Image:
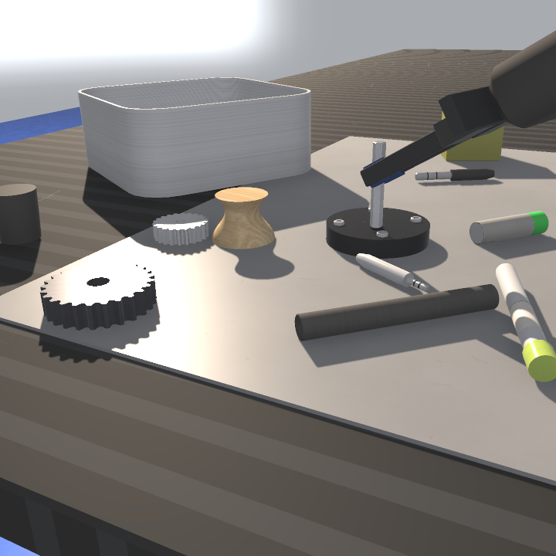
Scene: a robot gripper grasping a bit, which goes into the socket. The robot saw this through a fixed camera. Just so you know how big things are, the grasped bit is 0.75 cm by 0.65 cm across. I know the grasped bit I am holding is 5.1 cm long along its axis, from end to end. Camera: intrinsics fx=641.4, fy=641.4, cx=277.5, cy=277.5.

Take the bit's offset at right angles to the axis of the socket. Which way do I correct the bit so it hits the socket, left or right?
right
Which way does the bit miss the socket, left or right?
left
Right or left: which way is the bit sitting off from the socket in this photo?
left
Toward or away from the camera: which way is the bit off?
Toward the camera
